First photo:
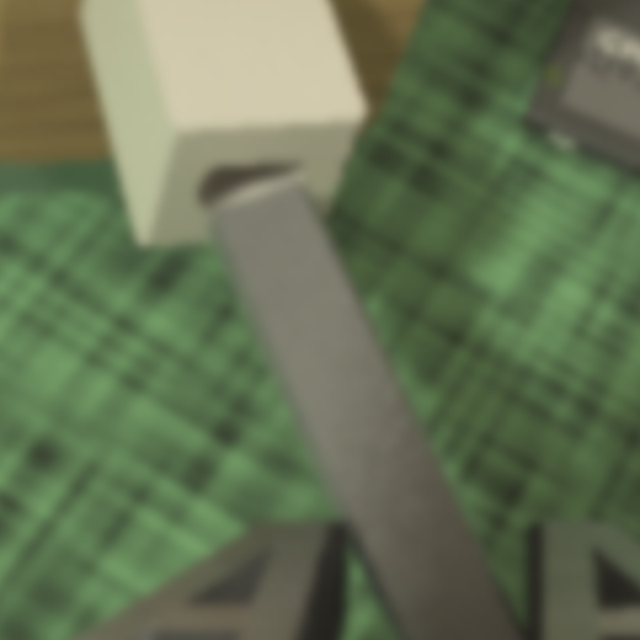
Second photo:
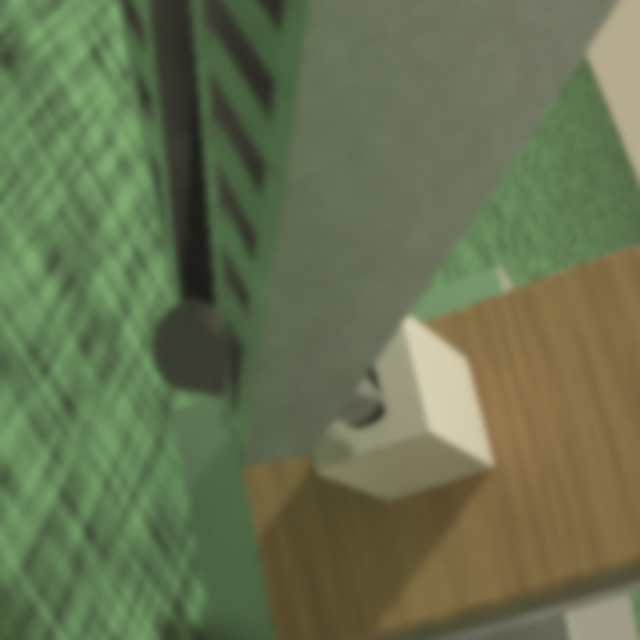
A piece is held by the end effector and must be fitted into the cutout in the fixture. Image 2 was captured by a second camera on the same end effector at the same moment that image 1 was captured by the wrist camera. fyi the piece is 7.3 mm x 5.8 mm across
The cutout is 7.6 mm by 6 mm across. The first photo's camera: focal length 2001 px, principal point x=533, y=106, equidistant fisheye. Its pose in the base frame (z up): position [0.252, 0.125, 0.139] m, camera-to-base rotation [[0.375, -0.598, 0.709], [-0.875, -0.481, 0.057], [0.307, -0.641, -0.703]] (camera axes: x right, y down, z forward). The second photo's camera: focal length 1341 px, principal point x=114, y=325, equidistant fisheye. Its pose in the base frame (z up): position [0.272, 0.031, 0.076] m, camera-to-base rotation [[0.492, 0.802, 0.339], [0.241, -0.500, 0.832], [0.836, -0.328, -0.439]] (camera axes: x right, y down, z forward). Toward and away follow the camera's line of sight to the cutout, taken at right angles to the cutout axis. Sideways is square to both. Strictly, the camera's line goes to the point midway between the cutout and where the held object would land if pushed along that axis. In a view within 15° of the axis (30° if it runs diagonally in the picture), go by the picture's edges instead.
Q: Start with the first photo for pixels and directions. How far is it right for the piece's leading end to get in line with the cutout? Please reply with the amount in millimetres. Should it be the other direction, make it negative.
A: 0.1
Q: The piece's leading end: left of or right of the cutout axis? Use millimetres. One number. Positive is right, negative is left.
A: -0.1
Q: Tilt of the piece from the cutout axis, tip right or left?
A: left
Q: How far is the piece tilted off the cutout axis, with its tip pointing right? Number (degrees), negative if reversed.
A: -7
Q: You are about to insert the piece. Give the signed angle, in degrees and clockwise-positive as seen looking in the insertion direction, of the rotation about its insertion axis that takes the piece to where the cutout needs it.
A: +20°
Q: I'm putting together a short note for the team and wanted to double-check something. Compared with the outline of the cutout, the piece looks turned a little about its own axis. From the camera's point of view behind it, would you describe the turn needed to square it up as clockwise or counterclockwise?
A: Clockwise
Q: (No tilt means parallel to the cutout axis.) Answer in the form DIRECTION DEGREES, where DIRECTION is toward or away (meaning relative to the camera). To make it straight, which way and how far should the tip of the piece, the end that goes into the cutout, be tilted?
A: away 3
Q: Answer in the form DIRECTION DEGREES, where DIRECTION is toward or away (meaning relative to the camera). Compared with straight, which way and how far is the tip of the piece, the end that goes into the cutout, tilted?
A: toward 3
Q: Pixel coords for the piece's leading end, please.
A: x=258, y=211
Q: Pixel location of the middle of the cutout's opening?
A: x=251, y=184
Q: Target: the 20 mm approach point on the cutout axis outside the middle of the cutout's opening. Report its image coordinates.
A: x=330, y=436
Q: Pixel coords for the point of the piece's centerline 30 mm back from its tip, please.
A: x=441, y=598
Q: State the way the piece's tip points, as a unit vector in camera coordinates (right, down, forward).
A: [-0.43, -0.75, 0.50]
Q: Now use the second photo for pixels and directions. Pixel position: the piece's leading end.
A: x=351, y=387
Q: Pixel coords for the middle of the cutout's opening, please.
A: x=360, y=392
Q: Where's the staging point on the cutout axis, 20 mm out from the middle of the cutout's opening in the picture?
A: x=279, y=346
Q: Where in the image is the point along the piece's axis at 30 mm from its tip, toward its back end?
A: x=225, y=353
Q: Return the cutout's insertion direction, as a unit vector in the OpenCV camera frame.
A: [0.52, 0.25, 0.81]
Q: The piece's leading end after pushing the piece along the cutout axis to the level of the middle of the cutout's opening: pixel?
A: x=359, y=392
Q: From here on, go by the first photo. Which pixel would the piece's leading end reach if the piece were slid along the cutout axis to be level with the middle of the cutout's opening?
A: x=250, y=185
